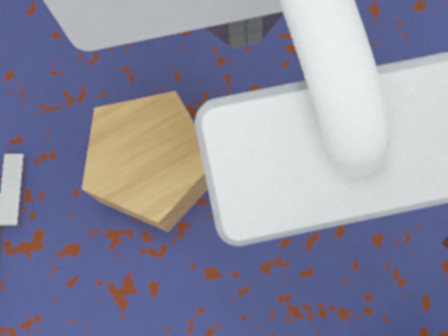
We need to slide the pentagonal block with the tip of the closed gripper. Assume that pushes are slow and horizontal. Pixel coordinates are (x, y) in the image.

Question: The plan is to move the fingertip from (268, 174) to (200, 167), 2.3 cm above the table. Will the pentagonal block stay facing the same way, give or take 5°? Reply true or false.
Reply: true
